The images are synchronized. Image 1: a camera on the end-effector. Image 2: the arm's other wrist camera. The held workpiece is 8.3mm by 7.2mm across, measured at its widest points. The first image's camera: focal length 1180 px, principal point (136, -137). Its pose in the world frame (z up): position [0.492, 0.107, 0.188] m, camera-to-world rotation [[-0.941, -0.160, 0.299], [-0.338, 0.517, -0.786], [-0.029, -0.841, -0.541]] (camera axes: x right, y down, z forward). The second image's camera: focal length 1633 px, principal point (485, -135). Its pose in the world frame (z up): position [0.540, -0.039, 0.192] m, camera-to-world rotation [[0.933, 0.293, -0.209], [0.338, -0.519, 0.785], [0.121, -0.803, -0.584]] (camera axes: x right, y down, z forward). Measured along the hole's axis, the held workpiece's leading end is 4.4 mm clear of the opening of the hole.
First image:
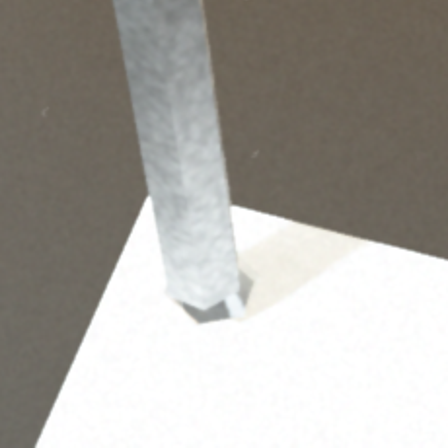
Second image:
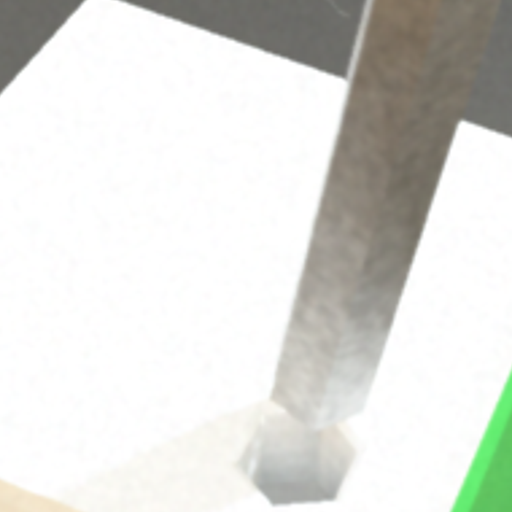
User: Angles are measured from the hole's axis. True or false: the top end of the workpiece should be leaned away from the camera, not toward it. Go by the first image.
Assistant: False
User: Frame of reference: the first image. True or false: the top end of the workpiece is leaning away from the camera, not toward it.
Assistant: True
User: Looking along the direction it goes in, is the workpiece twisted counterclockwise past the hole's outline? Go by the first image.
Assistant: Yes.
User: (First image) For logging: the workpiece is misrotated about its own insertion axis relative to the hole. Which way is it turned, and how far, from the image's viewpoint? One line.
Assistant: counterclockwise 18 degrees
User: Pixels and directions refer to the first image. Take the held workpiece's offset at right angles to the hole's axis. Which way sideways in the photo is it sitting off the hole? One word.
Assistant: left
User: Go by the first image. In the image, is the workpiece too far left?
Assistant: Yes
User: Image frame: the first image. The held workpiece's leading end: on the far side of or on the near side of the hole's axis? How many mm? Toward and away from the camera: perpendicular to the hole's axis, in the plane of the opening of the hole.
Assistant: 2.8 mm to the near side
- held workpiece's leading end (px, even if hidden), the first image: (203, 279)
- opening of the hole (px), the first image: (212, 284)
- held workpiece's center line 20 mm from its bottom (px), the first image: (180, 133)
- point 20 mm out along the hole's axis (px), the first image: (213, 149)
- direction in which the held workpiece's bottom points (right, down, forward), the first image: [0.14, 0.85, 0.50]
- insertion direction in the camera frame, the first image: [0.03, 0.84, 0.54]
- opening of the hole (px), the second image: (298, 452)
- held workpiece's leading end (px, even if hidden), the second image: (318, 386)
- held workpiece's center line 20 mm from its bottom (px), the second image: (368, 217)
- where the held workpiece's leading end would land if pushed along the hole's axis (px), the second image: (315, 421)
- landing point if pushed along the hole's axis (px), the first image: (203, 307)
